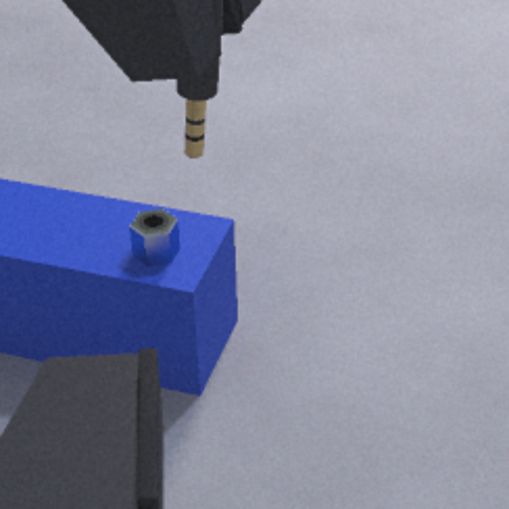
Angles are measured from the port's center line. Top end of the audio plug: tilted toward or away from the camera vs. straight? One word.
toward
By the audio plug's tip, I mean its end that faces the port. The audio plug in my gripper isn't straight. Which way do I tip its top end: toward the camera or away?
Away from the camera.
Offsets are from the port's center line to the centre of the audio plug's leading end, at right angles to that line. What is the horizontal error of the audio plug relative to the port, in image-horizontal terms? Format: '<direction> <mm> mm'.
right 9 mm
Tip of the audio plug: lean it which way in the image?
Right
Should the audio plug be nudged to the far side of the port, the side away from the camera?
Yes
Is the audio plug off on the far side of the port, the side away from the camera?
No
